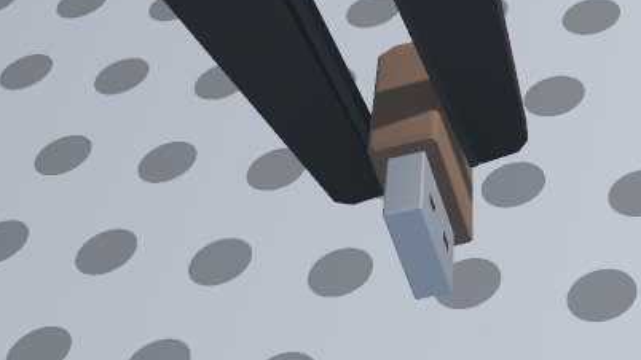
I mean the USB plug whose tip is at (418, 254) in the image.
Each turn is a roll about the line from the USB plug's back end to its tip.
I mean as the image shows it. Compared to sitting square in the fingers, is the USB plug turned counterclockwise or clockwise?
clockwise
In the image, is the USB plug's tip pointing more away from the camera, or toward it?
toward
